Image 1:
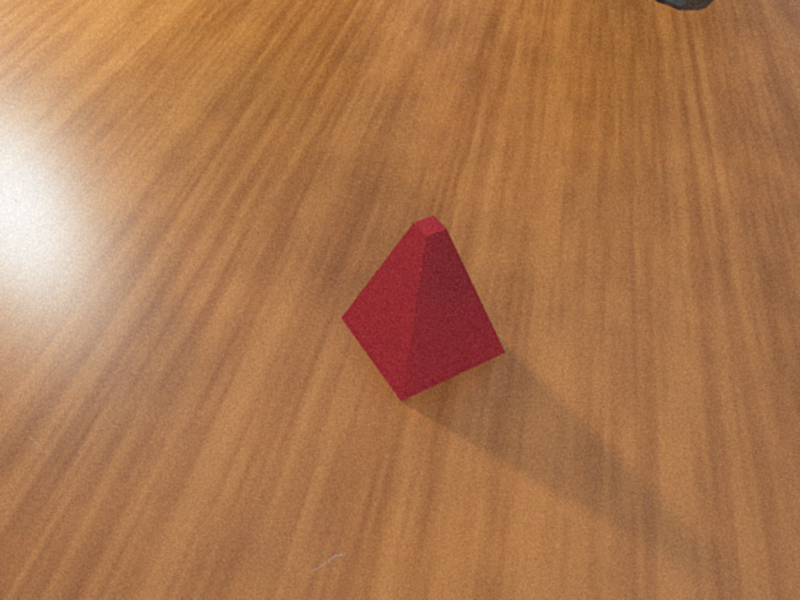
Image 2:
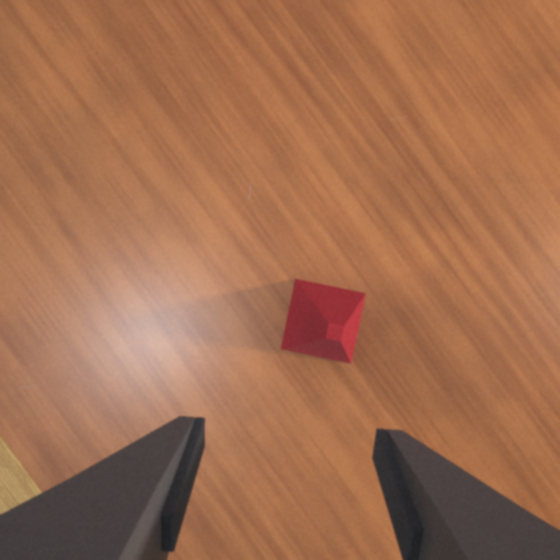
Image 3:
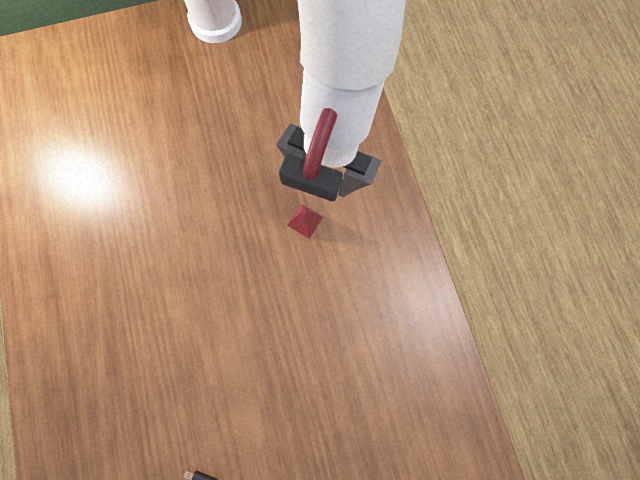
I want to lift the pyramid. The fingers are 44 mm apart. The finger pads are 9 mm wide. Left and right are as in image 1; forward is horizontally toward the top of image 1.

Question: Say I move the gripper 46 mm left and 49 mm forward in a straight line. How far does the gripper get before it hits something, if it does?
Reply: All the way
